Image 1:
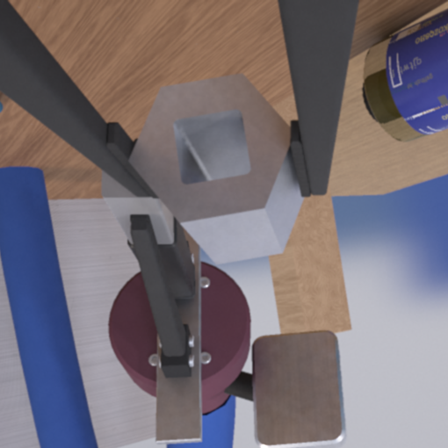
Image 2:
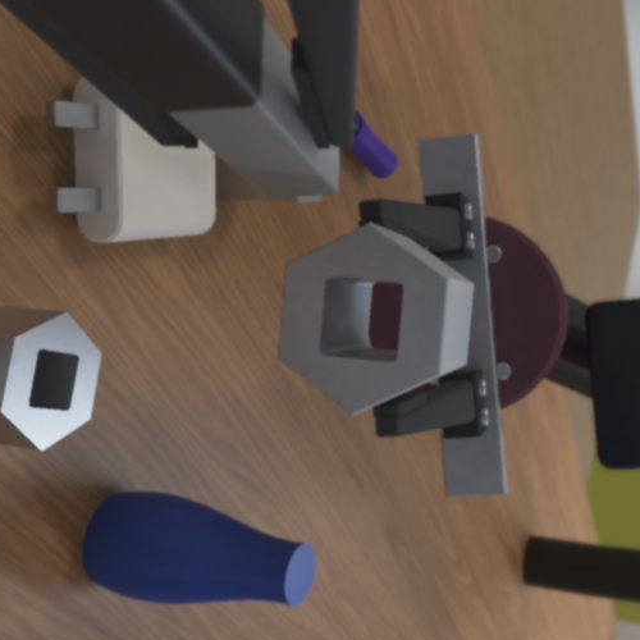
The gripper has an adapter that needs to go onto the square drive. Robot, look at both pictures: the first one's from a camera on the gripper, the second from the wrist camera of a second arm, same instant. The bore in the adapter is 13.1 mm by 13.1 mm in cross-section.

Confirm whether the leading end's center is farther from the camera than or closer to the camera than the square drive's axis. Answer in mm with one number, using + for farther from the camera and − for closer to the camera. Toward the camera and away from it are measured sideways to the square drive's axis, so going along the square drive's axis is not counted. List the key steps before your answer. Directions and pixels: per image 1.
Image 1: leading end at x=241, y=204, square drive at x=129, y=172
Image 2: leading end at x=361, y=318, square drive at x=301, y=159
Let g be the gap along the axis, d the offset away from image 1's camera, and s the offset to the right in image 1
s ≈ 23.9 mm
In image 1 it looks -15.4 mm out along the axis: 0.41 g + 0.9 d - 0.16 s = -15.4
In image 2 it looks 25.1 mm out along the axis: 0.43 g - 0.72 d + 0.54 s = 25.1
Solving: g = 3.9 mm, d = -14.6 mm
So: -14.6
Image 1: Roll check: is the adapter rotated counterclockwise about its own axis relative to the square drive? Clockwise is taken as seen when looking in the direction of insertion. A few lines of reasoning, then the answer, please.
Across its leading end, its midline runs from x=179, y=215 to x=302, y=193
Matched to the square drive, that would run from x=179, y=207 to x=303, y=200
So it's rolled about 7° counterclockwise
So: yes
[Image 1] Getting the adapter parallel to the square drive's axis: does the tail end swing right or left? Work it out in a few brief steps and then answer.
Leading end at x=241, y=204
30 mm back along its center line: x=214, y=152
If it were straight, that would be at x=240, y=150
The difference has a component of 25.7 px left
At about 5.23 px/mm, that's 25.7 / 5.23 = 4.9 mm
Its tail end leans asin(4.9 / 30) = 9° that way, so its leading end points right
So: right
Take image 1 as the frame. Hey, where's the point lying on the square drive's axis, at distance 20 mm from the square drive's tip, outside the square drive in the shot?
x=112, y=134
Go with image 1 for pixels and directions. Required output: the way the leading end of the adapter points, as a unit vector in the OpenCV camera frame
[0.02, 0.16, 0.99]
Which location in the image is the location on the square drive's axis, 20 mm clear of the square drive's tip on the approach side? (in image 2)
x=333, y=194
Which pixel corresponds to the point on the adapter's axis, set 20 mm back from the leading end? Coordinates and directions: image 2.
x=387, y=318
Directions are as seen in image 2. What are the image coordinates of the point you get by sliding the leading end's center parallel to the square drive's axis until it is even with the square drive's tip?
x=355, y=315
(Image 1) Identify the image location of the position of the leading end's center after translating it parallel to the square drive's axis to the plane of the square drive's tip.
x=241, y=209
